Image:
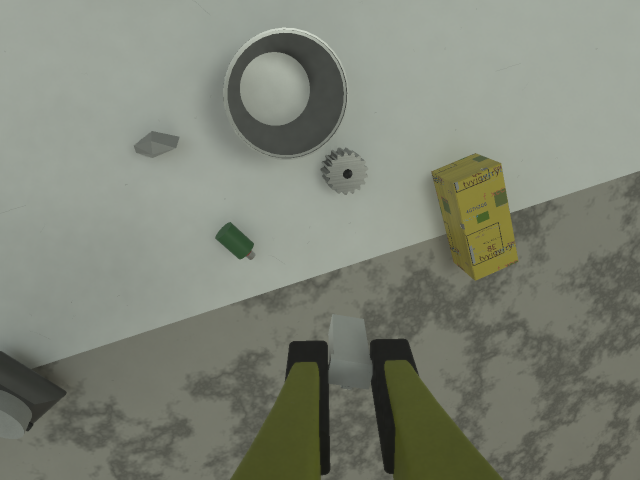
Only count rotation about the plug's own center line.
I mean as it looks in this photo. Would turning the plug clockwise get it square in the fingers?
no
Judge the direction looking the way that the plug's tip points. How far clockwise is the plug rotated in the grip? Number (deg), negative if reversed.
12
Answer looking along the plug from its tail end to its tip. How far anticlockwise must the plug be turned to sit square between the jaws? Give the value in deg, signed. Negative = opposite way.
12
